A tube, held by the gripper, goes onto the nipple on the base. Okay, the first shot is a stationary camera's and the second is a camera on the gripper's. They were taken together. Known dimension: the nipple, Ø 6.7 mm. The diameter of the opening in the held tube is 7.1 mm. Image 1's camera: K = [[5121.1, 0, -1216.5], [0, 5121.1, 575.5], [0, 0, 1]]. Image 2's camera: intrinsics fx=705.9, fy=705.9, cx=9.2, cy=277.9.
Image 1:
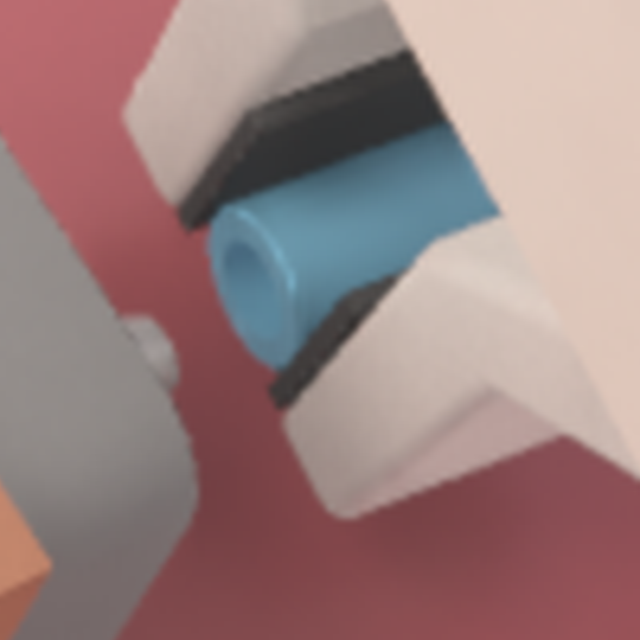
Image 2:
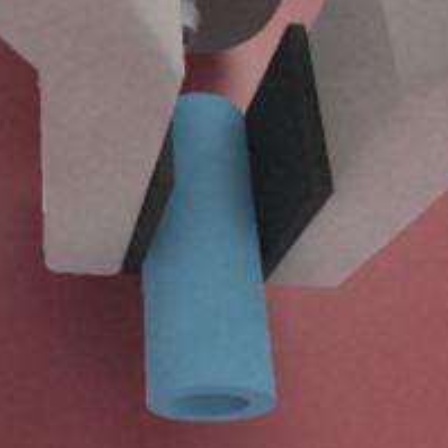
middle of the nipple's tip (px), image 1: (155, 351)
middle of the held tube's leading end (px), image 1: (253, 290)
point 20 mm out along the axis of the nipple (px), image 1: (415, 226)
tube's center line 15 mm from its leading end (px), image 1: (456, 211)
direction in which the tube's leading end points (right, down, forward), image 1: [-0.93, 0.35, -0.12]
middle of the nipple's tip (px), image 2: (173, 41)
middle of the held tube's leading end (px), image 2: (190, 126)
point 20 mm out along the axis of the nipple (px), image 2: (196, 188)
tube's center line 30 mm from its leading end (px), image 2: (208, 378)
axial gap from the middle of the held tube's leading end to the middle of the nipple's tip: 9.6 mm
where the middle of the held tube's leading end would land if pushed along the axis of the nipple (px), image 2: (180, 61)
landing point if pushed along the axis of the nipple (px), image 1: (128, 350)
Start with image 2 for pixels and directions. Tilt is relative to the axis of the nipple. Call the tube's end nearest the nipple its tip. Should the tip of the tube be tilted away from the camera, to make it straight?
No
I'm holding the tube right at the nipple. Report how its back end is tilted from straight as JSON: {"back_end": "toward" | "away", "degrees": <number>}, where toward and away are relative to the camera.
{"back_end": "toward", "degrees": 2}
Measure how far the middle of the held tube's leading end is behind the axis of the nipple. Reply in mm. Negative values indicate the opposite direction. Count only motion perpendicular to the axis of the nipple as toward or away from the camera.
3.6
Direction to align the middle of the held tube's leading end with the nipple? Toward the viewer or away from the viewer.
toward
